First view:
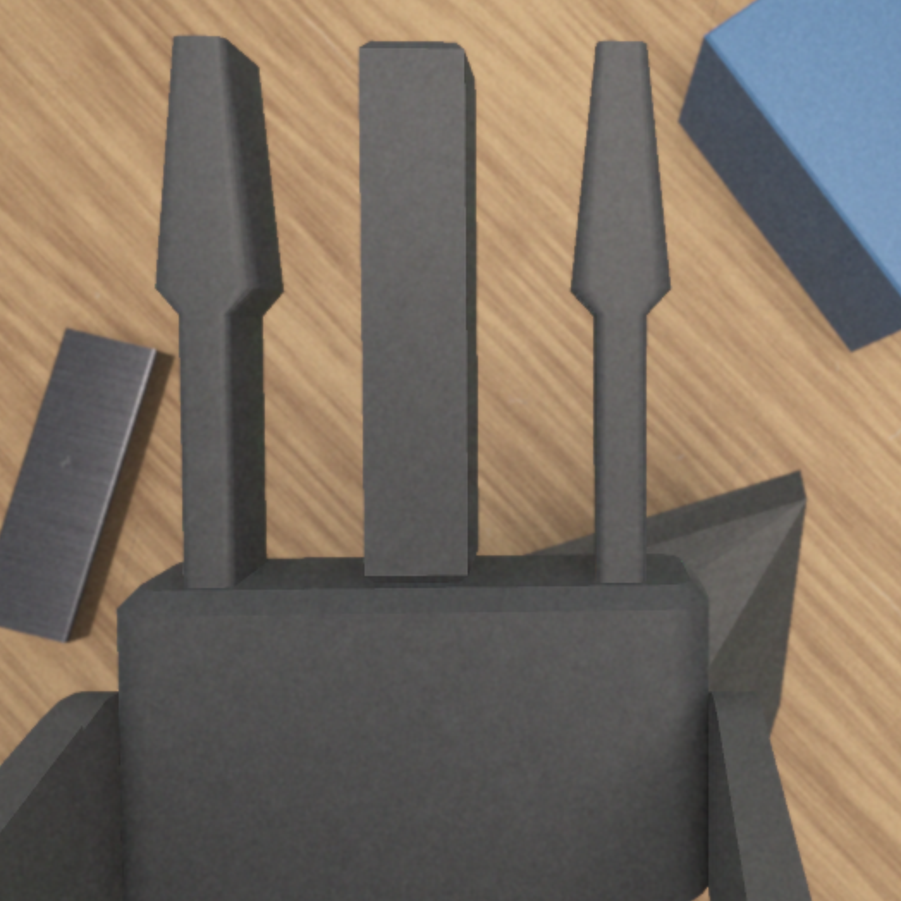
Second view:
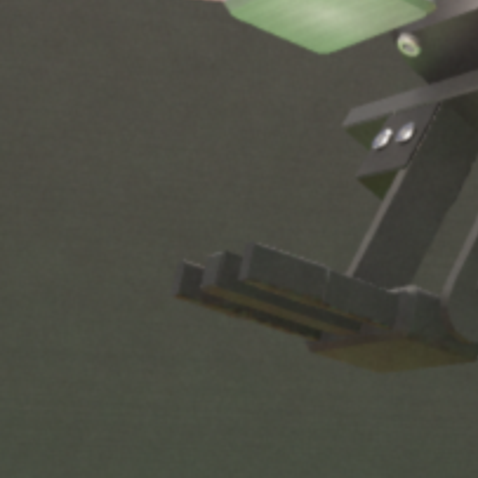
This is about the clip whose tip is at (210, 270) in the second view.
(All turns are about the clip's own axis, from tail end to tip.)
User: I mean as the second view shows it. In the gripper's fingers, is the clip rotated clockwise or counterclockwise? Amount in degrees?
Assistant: 2° counterclockwise

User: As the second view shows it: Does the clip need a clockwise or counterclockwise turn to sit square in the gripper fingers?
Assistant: clockwise

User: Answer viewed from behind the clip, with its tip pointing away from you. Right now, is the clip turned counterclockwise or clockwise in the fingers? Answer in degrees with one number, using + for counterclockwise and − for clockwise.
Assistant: -2

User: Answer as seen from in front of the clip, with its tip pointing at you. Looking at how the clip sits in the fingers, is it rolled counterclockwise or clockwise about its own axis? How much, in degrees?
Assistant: 2° counterclockwise
